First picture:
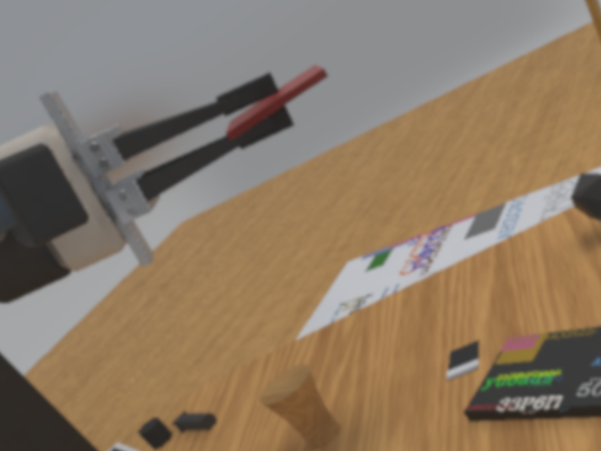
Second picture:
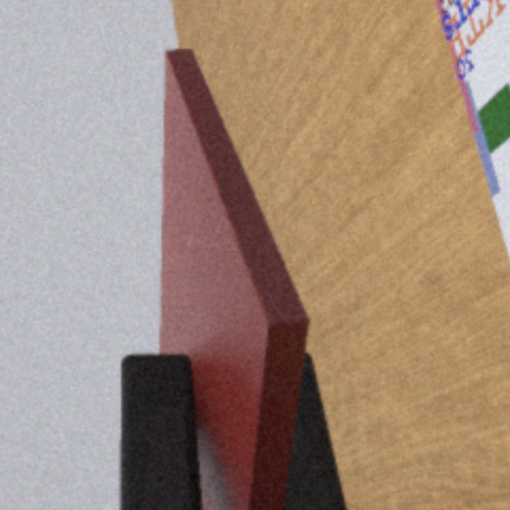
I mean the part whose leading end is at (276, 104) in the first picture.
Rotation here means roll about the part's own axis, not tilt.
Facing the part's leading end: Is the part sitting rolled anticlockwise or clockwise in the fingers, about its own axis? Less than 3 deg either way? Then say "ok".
Anticlockwise

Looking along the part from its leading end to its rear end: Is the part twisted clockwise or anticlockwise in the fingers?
Anticlockwise

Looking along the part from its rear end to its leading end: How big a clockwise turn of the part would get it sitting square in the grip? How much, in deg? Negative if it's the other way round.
-8
